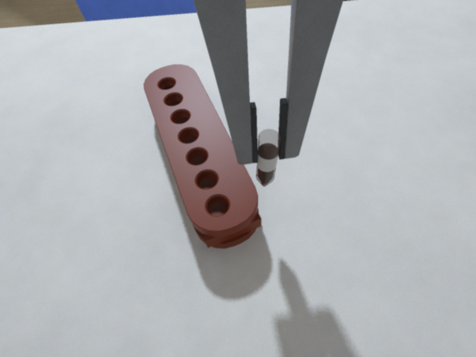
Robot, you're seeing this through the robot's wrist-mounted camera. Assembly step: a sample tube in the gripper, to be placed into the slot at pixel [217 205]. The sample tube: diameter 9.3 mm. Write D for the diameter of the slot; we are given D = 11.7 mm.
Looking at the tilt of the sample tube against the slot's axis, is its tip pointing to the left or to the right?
left
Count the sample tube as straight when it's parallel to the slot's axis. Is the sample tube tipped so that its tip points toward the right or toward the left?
Its tip points toward the left.
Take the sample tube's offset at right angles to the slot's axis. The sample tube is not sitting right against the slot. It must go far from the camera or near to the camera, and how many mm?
Near to the camera, by 6.3 mm.
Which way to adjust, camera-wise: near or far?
Near.
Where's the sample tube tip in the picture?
[264, 184]
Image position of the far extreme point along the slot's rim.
[216, 195]
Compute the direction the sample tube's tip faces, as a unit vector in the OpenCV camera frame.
[0.01, 0.54, 0.84]
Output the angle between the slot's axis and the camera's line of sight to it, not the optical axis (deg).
29°
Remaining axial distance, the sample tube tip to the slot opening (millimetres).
3.5 mm
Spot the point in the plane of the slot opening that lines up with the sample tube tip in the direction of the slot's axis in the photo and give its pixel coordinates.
[264, 188]
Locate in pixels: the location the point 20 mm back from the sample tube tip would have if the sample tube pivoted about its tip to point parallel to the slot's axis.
[264, 162]
